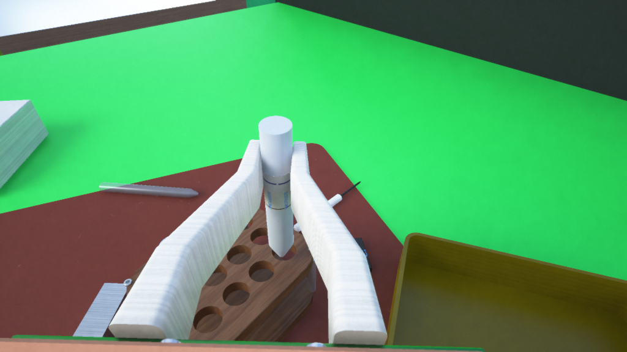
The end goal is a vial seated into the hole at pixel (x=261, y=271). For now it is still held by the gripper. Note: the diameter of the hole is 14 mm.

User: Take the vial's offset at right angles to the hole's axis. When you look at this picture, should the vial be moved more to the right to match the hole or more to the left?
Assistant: left

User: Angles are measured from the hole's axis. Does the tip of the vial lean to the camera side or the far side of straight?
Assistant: It leans to the far side, by 4°.

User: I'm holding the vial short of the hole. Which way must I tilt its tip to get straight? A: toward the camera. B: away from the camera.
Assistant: A

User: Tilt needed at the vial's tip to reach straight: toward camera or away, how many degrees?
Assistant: Toward, 4°

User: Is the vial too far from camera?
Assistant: Yes
